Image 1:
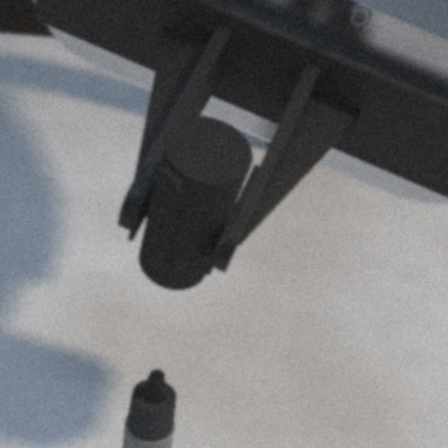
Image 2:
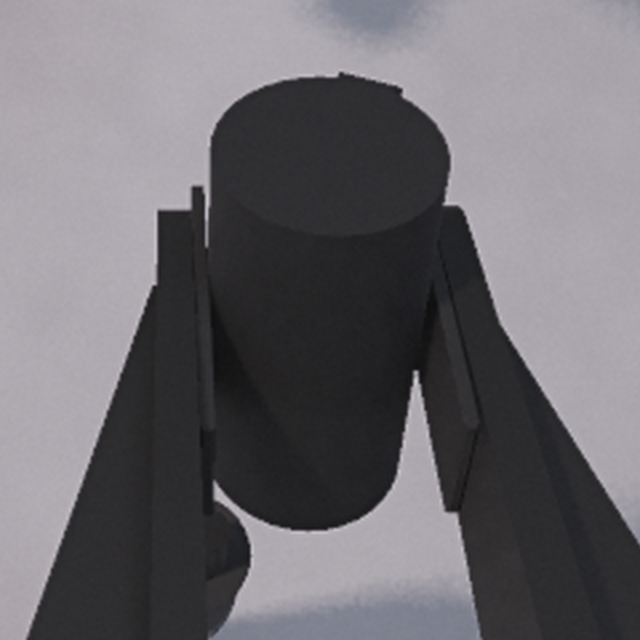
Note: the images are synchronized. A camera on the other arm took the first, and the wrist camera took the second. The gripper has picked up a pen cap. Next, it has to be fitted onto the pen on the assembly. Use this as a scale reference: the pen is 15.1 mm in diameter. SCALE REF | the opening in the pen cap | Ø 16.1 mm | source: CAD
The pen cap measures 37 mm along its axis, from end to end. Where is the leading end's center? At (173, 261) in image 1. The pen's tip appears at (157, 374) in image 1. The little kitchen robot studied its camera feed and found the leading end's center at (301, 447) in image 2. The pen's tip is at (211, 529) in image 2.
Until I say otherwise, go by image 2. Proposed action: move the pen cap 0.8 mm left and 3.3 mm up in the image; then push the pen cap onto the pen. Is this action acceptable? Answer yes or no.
No. Tilt the pen cap's tail end 10° right and 16° down in the image, pivoting on its leading end. Then make that move, and push it straight on.
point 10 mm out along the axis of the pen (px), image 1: (160, 349)
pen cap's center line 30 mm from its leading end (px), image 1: (201, 173)
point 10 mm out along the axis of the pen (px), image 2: (229, 502)
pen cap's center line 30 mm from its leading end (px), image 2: (323, 214)
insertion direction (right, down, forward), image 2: [-0.17, 0.55, 0.82]
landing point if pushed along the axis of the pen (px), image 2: (219, 558)
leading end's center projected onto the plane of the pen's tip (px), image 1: (158, 366)
